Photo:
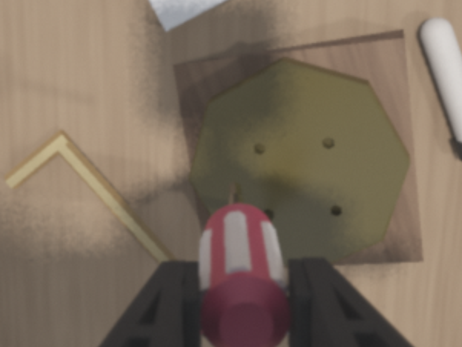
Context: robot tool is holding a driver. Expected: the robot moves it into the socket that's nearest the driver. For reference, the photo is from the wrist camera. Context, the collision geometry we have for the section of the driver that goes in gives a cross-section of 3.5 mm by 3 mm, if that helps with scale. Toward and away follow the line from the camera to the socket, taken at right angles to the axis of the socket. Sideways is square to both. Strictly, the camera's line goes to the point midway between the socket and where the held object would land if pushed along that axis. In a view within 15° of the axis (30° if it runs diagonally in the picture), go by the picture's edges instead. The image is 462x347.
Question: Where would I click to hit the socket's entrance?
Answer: (259, 148)

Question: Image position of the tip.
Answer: (234, 187)

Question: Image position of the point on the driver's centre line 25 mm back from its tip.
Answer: (237, 221)

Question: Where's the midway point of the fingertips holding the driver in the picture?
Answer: (244, 301)

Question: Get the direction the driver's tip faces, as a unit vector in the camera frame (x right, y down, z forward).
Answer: [-0.01, -0.24, 0.97]

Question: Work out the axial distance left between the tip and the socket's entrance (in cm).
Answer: 4.3

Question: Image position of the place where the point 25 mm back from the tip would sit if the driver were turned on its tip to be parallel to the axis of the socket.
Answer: (212, 225)

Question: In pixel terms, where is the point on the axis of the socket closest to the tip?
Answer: (231, 197)

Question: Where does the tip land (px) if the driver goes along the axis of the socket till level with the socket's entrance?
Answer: (262, 140)

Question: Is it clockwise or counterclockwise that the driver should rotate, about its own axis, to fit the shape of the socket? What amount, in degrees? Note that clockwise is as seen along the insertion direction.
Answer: Hard to tell from this view: somewhere between 2° clockwise and 32° counterclockwise. I'd look again from closer, or from another side.

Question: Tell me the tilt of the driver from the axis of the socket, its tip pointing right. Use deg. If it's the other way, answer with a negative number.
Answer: -10

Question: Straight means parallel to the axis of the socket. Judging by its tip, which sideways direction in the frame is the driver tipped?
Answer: Left

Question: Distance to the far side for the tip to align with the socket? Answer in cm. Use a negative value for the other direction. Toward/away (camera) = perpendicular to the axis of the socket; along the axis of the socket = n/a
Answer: 0.3

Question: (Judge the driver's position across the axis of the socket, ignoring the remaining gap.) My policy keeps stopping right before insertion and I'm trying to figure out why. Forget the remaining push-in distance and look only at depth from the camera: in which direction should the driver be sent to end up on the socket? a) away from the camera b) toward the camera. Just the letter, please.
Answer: a

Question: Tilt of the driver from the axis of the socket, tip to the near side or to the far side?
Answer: Far side

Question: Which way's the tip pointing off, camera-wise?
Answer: Away from the camera.
